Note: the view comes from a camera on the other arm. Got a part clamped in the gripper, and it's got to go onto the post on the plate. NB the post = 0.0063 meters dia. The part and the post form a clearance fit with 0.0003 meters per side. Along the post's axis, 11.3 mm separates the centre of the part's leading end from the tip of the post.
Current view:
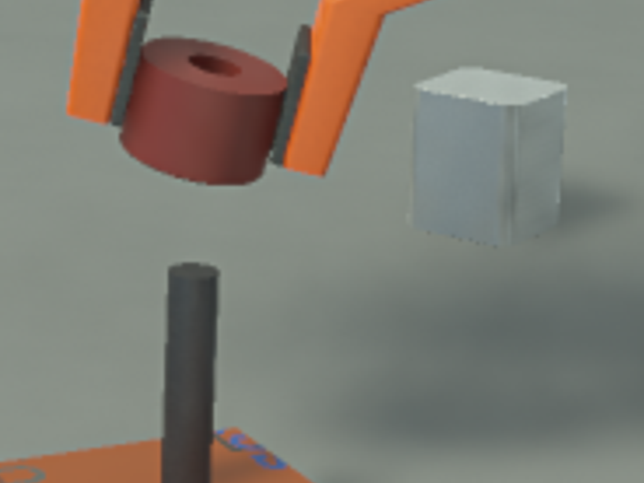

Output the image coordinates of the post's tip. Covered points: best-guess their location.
[193, 270]
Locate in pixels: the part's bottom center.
[191, 156]
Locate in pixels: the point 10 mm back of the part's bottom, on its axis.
[210, 82]
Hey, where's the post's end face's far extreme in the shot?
[194, 262]
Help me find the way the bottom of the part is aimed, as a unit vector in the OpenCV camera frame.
[-0.23, 0.92, 0.31]
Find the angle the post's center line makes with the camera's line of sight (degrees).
73
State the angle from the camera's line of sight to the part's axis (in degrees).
70
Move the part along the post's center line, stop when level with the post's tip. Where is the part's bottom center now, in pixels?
[188, 242]
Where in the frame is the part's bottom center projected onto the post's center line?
[197, 181]
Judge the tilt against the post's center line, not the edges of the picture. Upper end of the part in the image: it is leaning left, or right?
right
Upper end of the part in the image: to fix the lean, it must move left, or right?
left
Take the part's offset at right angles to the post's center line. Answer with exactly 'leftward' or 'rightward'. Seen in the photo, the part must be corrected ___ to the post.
rightward
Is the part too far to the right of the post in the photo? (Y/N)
N
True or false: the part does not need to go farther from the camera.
True
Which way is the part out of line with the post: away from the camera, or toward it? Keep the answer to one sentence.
It is out of line away from the camera.
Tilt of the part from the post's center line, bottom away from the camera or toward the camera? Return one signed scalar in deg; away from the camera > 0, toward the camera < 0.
+5
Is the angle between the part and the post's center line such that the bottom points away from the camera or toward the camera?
Away
